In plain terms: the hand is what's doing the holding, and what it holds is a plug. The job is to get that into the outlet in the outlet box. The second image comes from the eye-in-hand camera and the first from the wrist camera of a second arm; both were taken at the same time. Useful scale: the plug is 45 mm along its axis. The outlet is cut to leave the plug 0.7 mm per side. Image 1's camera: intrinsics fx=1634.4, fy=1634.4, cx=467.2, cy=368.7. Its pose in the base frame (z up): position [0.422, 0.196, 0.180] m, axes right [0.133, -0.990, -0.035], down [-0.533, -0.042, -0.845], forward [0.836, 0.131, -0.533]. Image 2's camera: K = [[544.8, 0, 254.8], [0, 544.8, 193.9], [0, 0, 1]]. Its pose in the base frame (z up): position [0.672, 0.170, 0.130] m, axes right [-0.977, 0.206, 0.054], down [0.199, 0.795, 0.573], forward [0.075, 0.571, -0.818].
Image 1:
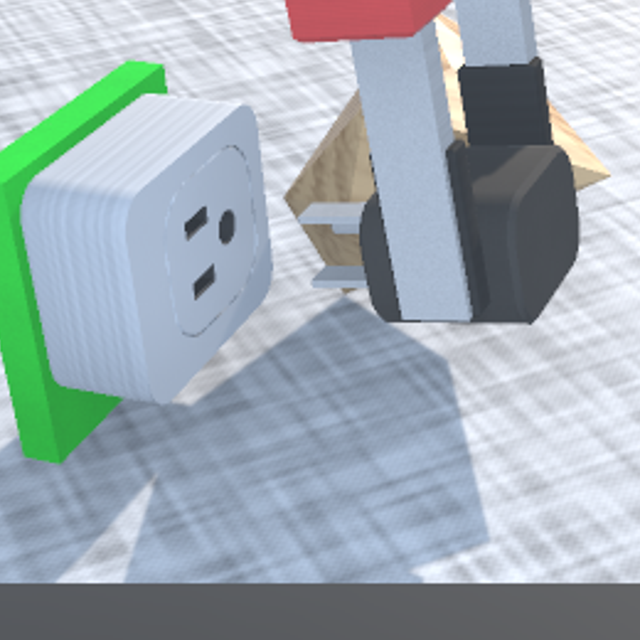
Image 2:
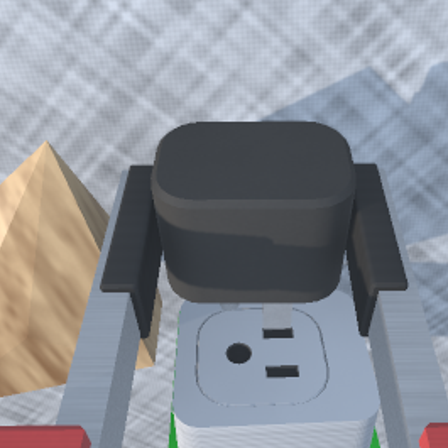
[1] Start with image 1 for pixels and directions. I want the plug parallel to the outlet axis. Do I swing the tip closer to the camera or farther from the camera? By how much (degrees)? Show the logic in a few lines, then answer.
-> If it were straight, the plug would be seen about 66° from end-on
It's seen about 63° from end-on
Its rear end leans 66 - 63 = 3° closer to the camera, so its tip points farther from the camera
=> 3° closer
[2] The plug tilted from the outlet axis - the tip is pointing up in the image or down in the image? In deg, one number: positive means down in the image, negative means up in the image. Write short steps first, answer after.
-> Tip at (322, 234)
30 mm back along its center line: (471, 233)
If it were straight, that would be at (472, 255)
The difference has a component of 21.9 px up in the image
At about 5.54 px/mm, that's 21.9 / 5.54 = 4.0 mm
Its rear end leans asin(4.0 / 30) = 8° that way, so its tip points down in the image
=> +8
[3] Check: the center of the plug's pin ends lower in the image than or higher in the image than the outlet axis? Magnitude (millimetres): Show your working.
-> Tip at (322, 234), outlet at (213, 240)
Gap along the axis ≈ 22.3 mm
Pushed straight in, it lands at (216, 219)
Its miss has a component of 21.9 px up in the image
Scale that way ≈ 5.23 px/mm
Offset = 21.9 / 5.23 = 4.2 mm
=> 4.2 mm higher
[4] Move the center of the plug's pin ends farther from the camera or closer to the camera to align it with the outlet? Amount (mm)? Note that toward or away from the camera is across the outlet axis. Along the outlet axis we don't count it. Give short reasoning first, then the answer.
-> Image 1: tip at (322, 234), outlet at (213, 240)
Image 2: tip at (254, 303), outlet at (260, 352)
Let g be the gap along the axis, d the offset away from image 1's camera, and s the offset downward in image 1
s ≈ -4.2 mm
In image 1 it looks 19.8 mm out along the axis: 0.89 g + 0.46 d = 19.8
In image 2 it looks -1.9 mm across the axis (right is positive): -0.9 d + 0.43 s = -1.9
Solving: g = 22.2 mm, d = 0.1 mm
=> 0.1 mm closer
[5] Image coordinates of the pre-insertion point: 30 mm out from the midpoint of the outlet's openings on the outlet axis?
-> (356, 261)
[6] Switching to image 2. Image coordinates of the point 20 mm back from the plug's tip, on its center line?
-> (253, 247)
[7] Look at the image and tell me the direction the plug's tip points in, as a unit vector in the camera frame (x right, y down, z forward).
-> [0.00, 0.73, 0.68]
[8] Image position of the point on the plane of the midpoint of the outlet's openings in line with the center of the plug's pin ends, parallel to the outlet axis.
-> (253, 363)
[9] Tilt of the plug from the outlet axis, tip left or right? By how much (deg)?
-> 1° right
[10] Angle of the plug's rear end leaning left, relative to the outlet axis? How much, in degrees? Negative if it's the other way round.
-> +1
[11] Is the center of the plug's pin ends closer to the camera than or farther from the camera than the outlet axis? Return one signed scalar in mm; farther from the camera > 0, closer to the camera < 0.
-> -3.7
